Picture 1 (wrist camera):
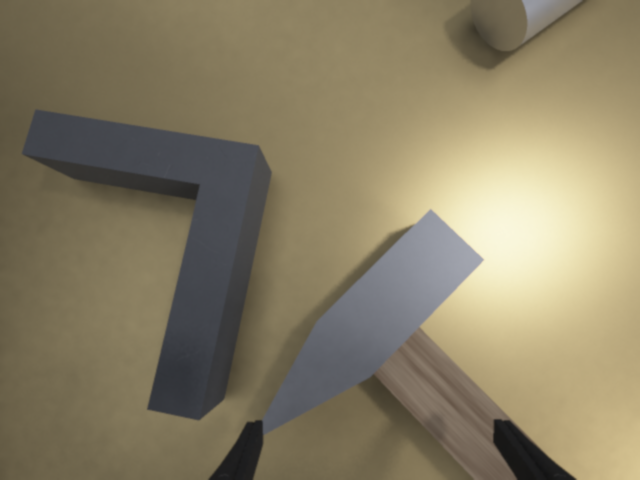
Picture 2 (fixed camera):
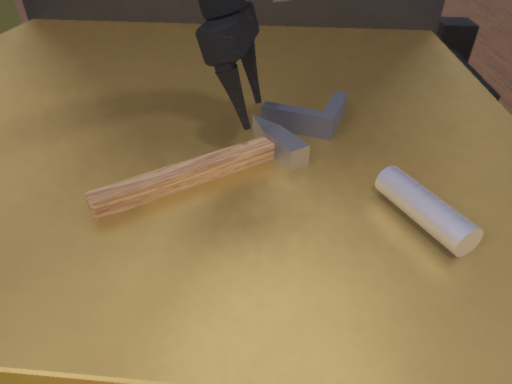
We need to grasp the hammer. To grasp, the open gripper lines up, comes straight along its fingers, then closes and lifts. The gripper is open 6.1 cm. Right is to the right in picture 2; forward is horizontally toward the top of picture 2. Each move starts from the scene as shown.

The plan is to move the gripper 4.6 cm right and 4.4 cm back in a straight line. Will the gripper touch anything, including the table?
No.

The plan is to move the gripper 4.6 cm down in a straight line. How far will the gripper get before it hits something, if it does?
About 1.8 cm

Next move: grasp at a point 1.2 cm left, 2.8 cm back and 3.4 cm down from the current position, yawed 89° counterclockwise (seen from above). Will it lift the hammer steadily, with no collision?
No.

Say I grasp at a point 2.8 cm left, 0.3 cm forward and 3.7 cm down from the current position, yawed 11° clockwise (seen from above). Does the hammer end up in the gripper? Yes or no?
No

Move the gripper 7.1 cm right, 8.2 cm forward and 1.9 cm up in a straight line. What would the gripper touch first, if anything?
Nothing

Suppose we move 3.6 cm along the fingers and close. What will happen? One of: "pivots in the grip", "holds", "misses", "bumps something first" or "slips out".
bumps something first

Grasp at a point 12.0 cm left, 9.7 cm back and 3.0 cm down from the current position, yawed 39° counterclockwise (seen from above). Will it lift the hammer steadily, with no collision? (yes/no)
no

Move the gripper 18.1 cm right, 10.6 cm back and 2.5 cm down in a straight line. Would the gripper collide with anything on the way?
Yes

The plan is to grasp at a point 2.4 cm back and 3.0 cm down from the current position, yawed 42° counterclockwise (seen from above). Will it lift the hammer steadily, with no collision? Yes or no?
Yes

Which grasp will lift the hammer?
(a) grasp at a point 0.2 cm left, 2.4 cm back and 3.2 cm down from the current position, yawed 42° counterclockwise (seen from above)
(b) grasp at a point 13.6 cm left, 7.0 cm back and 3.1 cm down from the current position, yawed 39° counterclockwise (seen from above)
(a)
